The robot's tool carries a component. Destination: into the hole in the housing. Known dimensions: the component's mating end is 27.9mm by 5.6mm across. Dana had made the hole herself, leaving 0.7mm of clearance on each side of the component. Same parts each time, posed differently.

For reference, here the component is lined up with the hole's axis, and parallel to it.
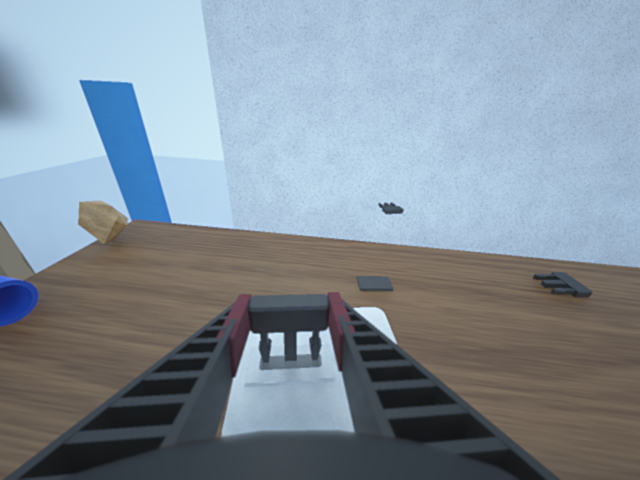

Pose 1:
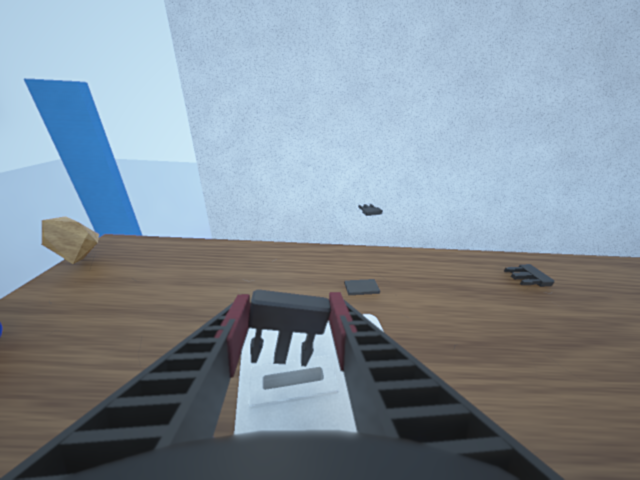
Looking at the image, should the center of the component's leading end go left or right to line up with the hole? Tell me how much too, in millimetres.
right, 6 mm

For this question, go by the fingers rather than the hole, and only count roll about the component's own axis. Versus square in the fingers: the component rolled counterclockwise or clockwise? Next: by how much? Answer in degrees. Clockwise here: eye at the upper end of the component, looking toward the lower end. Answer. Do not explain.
0 degrees

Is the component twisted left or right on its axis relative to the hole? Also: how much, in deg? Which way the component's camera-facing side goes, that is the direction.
left, 6 degrees
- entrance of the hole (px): (293, 377)
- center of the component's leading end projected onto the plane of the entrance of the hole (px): (280, 376)
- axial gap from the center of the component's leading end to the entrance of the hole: 13 mm

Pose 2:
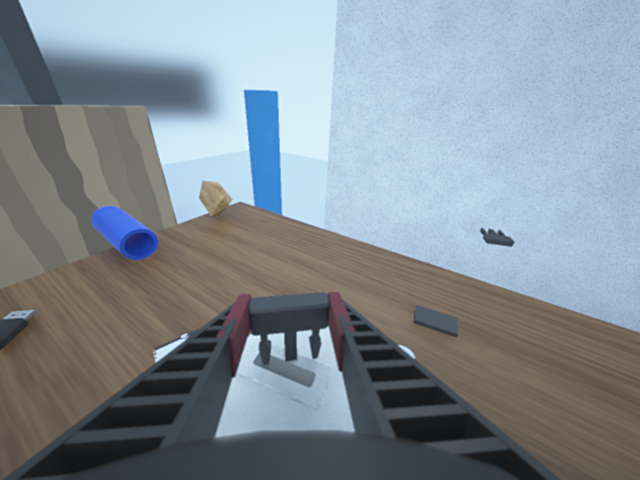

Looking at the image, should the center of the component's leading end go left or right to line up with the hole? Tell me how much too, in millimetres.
left, 3 mm

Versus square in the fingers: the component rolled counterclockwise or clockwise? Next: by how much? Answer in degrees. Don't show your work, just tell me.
counterclockwise, 4 degrees

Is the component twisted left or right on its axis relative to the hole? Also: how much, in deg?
right, 30 degrees
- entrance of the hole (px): (283, 368)
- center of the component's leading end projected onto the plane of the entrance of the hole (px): (290, 357)
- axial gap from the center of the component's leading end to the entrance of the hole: 1 mm

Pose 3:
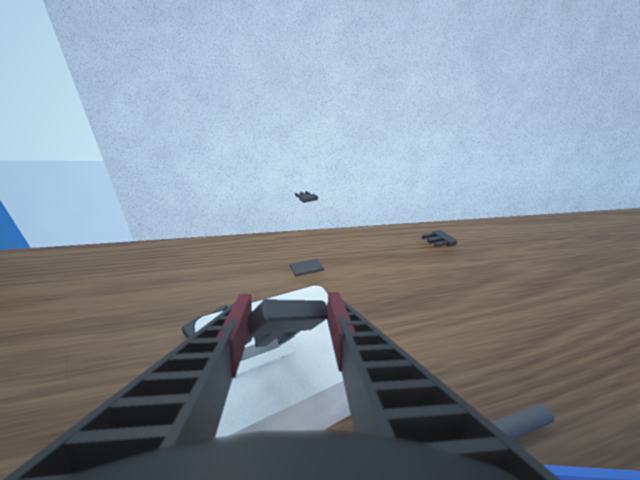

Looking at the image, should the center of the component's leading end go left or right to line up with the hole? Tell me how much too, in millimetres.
left, 4 mm

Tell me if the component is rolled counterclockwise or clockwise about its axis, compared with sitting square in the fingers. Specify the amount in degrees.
counterclockwise, 16 degrees

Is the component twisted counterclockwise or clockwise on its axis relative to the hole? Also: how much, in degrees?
clockwise, 1 degree
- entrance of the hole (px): (252, 350)
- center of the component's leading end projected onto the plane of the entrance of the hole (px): (260, 357)
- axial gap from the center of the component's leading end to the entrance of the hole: 12 mm

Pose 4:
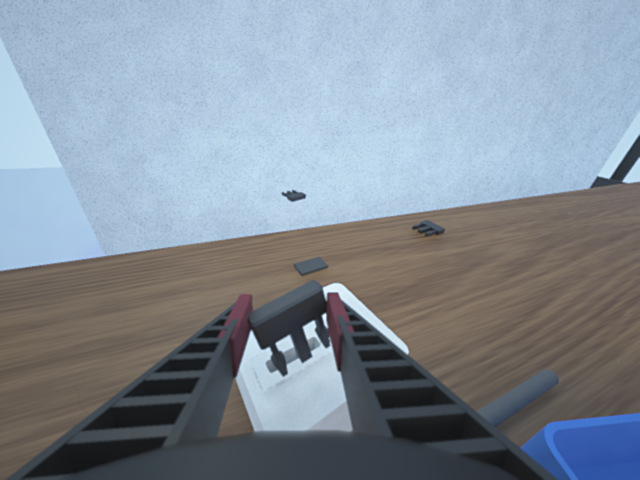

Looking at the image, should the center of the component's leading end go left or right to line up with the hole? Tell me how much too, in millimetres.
left, 5 mm

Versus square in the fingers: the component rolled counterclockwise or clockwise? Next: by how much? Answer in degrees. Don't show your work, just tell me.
counterclockwise, 25 degrees

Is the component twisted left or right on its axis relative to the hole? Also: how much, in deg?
left, 3 degrees
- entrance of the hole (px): (294, 353)
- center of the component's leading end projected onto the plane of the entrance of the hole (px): (304, 369)
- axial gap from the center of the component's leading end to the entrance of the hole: 10 mm

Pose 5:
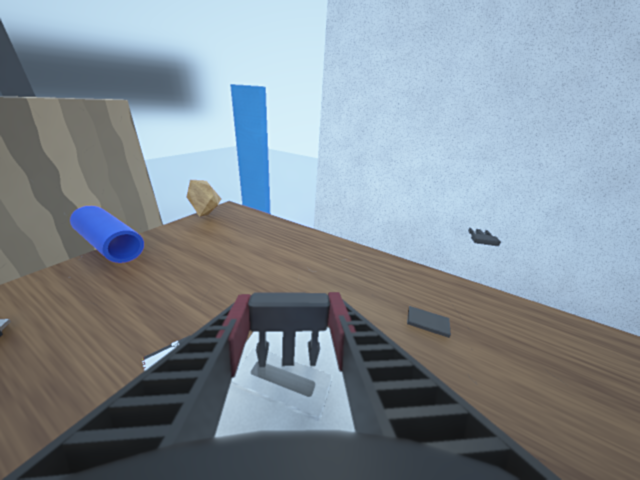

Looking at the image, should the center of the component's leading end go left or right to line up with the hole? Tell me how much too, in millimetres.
left, 2 mm

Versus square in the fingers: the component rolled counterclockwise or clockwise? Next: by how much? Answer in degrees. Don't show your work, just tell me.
0 degrees

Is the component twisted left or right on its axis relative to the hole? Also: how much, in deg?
right, 23 degrees
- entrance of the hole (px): (282, 377)
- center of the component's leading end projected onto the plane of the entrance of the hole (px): (288, 365)
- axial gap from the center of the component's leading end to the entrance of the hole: 3 mm

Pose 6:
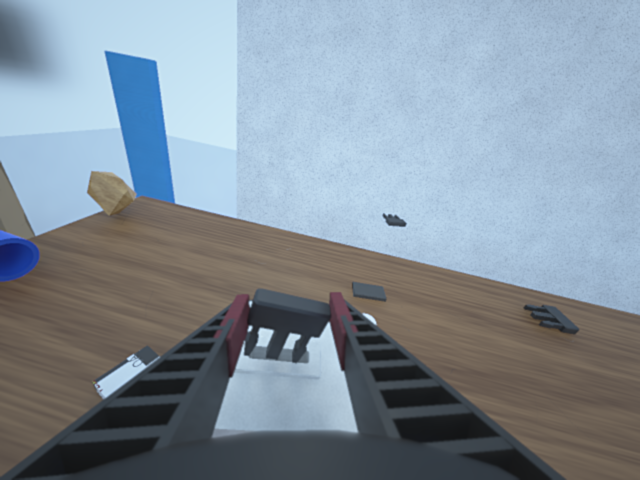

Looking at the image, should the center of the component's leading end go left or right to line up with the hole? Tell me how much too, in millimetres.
right, 4 mm

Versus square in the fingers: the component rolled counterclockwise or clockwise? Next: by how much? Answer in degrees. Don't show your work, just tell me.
0 degrees

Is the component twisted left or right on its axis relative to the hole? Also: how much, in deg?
right, 4 degrees
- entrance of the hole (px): (279, 354)
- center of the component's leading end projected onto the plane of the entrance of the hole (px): (270, 360)
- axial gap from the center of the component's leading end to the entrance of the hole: 5 mm

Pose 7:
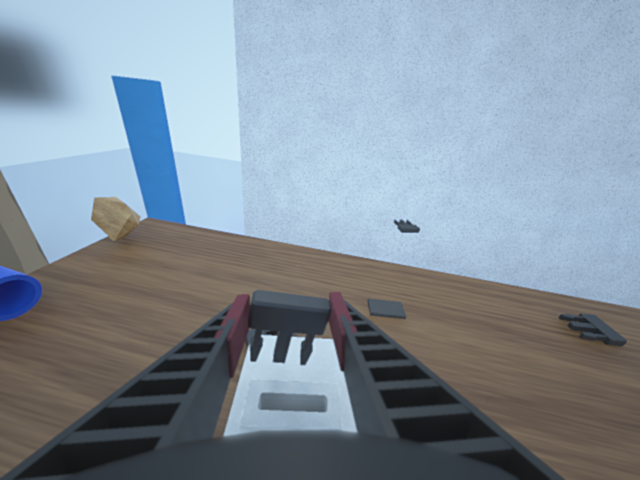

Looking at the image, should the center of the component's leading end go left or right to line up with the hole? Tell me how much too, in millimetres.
right, 8 mm

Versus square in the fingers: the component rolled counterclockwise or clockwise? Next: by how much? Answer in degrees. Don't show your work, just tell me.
0 degrees

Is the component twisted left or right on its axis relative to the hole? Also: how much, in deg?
right, 4 degrees
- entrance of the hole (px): (293, 402)
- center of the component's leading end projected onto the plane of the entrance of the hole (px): (278, 370)
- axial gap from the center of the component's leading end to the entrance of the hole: 9 mm
